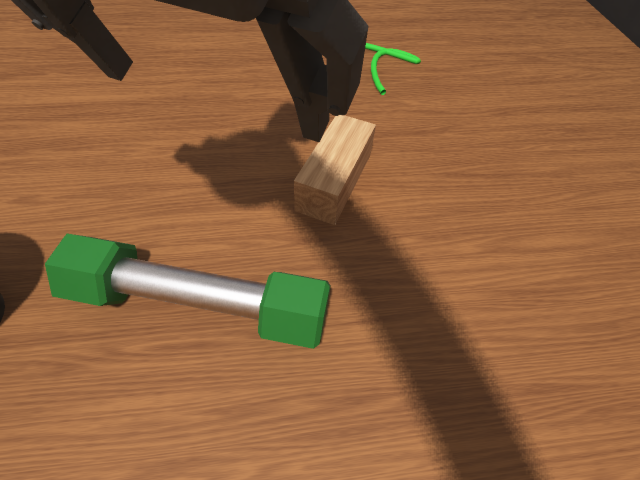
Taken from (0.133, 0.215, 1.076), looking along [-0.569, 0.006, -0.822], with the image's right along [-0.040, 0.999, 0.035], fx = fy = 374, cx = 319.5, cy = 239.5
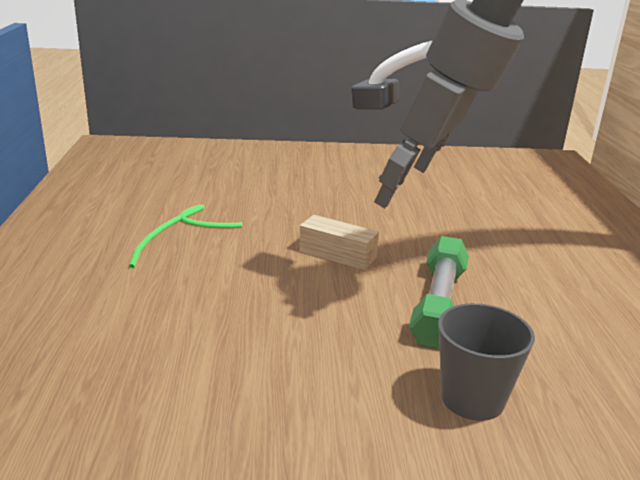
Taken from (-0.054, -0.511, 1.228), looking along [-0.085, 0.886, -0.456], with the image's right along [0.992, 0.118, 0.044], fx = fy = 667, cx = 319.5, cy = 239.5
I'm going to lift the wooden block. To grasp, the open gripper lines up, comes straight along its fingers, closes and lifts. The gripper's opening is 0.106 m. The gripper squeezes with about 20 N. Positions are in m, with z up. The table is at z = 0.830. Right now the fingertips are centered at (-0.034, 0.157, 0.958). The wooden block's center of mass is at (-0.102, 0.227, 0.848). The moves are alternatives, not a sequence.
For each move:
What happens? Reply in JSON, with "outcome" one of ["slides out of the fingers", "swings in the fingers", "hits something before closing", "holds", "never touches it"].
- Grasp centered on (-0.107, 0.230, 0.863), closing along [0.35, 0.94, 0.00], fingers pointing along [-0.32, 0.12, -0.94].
{"outcome": "holds"}
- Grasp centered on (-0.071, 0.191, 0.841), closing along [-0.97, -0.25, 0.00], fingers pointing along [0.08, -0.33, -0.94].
{"outcome": "slides out of the fingers"}
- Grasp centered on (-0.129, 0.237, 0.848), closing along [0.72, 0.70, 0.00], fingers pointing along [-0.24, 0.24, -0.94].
{"outcome": "holds"}
